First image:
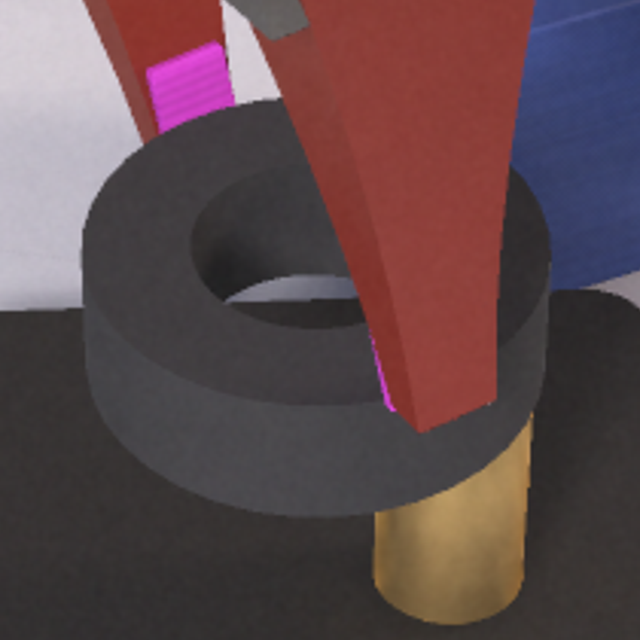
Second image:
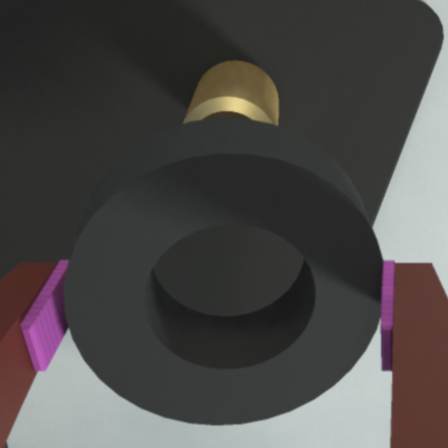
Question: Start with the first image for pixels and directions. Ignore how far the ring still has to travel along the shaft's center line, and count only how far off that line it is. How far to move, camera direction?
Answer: 7.6 mm away from the camera.

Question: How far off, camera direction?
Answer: 7.6 mm too close to the camera.

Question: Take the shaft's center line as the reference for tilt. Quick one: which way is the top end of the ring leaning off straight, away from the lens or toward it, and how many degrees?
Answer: Toward the lens, 5°

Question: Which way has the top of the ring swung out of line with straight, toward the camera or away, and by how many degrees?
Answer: Toward the camera, 5°

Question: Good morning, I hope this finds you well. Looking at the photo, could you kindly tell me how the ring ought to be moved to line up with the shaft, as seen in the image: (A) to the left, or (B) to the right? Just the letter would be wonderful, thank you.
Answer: B

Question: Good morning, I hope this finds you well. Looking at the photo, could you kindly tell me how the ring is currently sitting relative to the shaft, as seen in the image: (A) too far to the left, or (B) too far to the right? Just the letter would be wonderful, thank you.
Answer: A

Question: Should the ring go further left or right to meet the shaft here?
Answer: right
